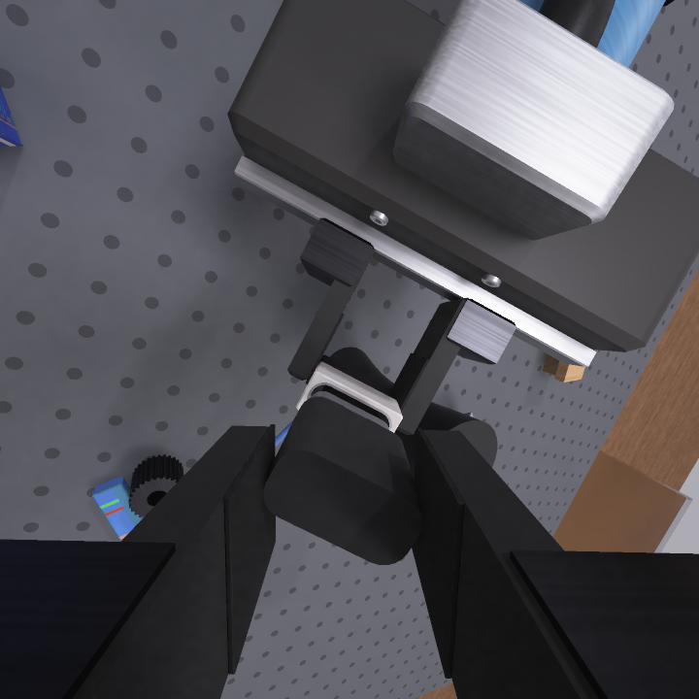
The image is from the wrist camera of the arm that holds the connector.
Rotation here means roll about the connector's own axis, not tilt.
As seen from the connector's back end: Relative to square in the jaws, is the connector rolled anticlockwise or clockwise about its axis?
Clockwise
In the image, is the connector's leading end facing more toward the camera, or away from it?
Away
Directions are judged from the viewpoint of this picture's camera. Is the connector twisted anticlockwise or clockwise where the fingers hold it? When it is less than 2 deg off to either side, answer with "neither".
Clockwise
